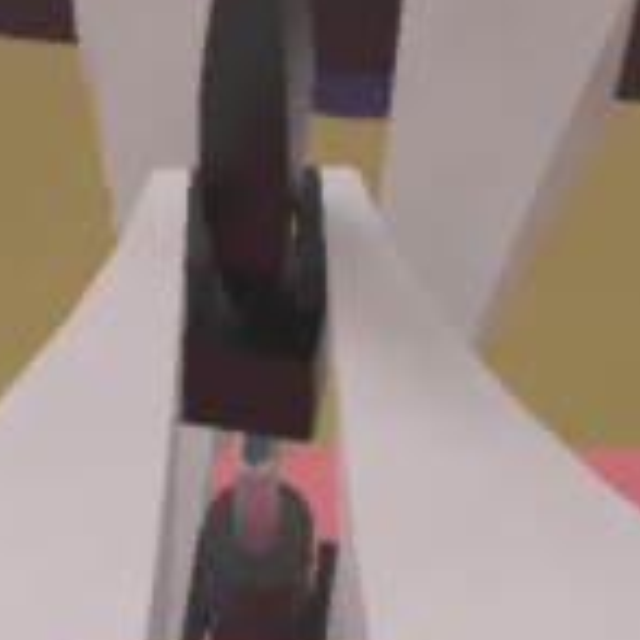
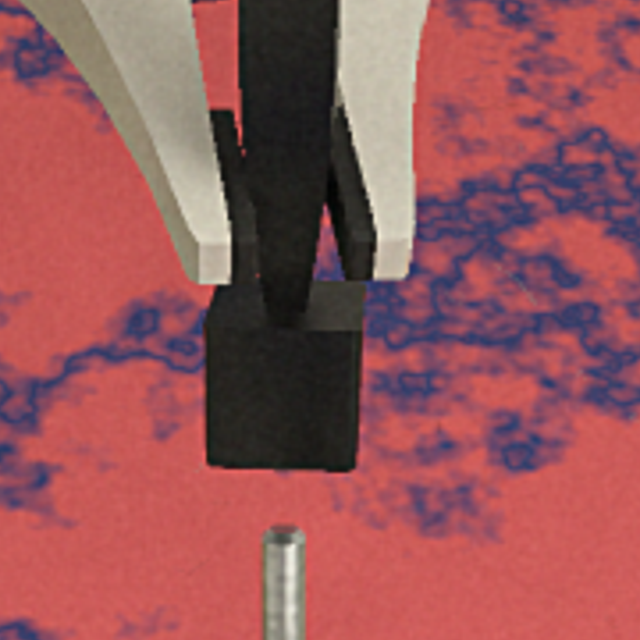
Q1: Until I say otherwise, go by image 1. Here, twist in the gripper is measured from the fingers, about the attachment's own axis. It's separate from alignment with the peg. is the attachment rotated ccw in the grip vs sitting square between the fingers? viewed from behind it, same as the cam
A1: no

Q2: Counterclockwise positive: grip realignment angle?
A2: +12°

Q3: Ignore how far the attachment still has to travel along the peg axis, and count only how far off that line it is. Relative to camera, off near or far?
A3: Far

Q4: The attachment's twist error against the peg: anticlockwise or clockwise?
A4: The twist error is clockwise.

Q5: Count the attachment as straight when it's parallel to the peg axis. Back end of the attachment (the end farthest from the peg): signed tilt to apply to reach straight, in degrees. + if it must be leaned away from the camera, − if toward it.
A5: -11°

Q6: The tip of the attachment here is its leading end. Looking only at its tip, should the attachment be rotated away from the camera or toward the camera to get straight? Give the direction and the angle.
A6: Away from the camera, 11°

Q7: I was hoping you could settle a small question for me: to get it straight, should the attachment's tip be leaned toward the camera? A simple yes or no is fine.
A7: No
